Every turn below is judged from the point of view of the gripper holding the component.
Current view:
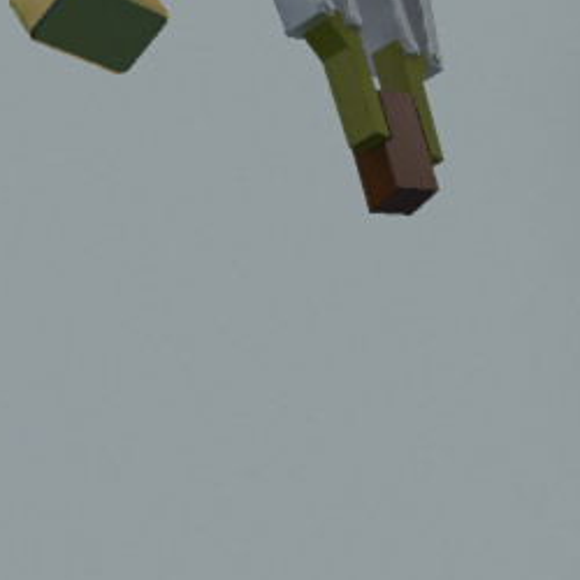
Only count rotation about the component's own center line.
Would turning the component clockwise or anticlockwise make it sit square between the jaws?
anticlockwise
